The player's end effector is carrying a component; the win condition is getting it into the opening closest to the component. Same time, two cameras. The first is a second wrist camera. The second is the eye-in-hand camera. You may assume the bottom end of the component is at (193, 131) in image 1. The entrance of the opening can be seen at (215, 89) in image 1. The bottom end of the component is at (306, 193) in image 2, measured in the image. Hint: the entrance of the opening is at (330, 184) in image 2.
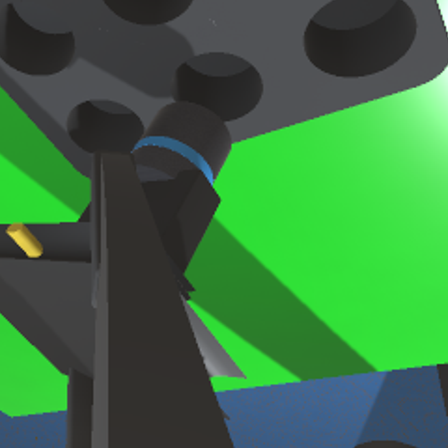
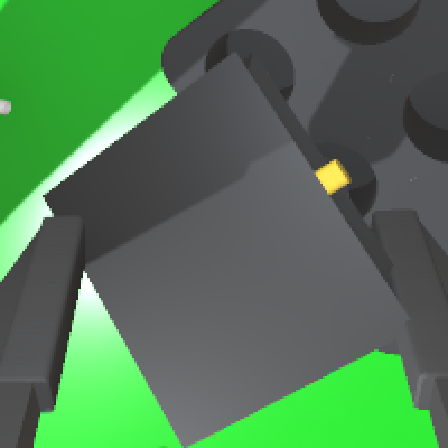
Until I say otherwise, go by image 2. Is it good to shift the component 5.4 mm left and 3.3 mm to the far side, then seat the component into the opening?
No. That move goes the wrong way. Swing the component's rear end 10 degrees right and 16 degrees to the far side, pivoting on its tip. Move the component 5.4 mm right and 3.3 mm to the far side. Then slide it straight in.

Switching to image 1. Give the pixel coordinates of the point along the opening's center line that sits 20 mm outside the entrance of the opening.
(211, 135)

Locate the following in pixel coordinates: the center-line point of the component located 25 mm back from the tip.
(157, 193)

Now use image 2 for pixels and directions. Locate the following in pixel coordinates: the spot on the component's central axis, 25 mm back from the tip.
(279, 210)

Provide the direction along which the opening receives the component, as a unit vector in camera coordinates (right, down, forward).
[0.32, -0.34, 0.88]

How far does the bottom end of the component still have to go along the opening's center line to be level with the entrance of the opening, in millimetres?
15.4 mm

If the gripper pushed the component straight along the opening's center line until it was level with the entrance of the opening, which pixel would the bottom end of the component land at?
(316, 168)

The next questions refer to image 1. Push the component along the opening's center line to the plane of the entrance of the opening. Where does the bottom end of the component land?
(197, 97)
